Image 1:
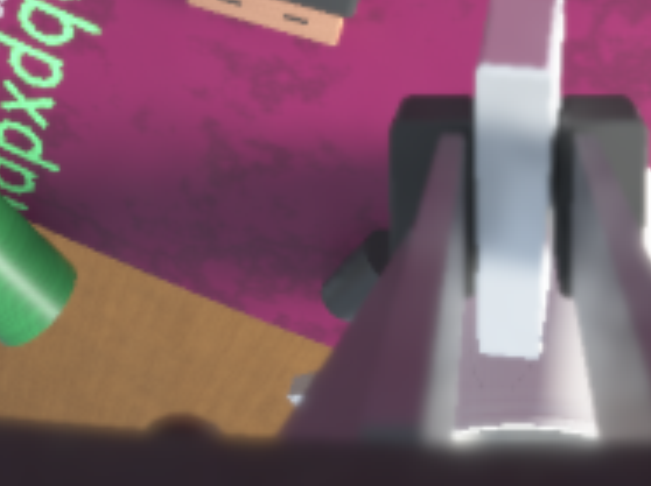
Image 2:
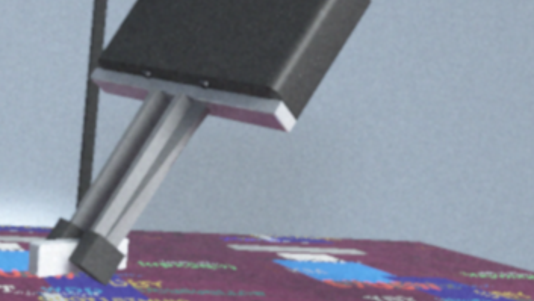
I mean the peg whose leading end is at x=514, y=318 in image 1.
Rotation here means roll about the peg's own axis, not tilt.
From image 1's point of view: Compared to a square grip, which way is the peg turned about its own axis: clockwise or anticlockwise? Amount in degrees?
Clockwise, 7°

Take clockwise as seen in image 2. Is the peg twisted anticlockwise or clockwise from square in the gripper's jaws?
Anticlockwise

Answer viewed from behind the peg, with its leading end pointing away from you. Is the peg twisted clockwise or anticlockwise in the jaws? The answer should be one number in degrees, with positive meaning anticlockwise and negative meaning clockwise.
-7
